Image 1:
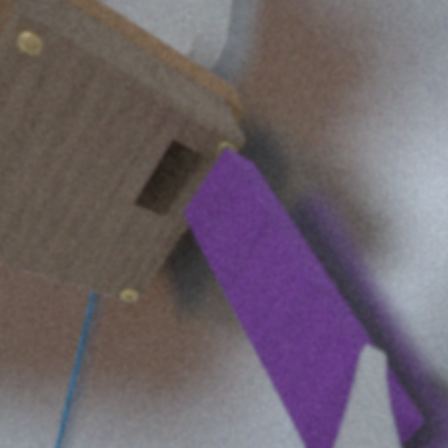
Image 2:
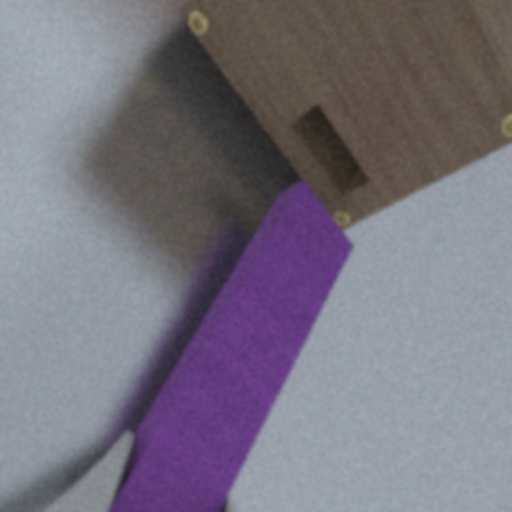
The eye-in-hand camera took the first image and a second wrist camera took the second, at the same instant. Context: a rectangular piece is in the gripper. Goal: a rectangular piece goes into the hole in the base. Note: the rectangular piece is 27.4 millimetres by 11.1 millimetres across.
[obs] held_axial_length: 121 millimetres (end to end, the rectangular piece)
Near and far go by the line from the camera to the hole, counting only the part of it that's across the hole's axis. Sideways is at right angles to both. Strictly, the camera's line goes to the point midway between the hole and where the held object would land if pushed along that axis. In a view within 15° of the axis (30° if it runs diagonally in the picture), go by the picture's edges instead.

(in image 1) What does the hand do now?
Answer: Tilt the rectangular piece's tail end 5° left, pivoting on its tip. Shift the rectangular piece 14 mm left and 1 mm away from the camera. Then guide it straight in.
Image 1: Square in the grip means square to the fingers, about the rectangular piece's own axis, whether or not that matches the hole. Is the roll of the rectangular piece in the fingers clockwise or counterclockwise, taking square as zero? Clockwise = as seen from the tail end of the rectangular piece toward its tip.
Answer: clockwise
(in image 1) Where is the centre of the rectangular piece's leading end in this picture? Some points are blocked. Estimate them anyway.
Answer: (216, 185)
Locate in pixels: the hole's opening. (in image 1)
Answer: (168, 180)
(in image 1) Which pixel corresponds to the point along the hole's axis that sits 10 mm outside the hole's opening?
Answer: (174, 196)
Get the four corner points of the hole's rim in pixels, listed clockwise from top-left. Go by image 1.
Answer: (172, 138), (205, 156), (165, 217), (132, 203)
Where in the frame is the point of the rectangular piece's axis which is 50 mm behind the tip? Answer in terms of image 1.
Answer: (270, 277)
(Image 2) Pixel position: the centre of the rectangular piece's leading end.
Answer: (318, 217)
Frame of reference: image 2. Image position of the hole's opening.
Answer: (330, 153)
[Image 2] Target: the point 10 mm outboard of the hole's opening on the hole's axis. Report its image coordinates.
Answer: (319, 171)
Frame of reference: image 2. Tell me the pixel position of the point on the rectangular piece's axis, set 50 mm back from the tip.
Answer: (256, 330)
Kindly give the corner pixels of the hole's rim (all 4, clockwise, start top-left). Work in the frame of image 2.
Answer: (290, 124), (318, 103), (370, 181), (342, 197)
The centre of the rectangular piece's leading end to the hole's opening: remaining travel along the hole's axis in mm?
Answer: 13 mm
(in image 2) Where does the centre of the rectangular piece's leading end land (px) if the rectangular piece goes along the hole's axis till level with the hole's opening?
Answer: (332, 194)
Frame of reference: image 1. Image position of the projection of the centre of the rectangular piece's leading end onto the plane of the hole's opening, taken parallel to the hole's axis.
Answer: (207, 165)
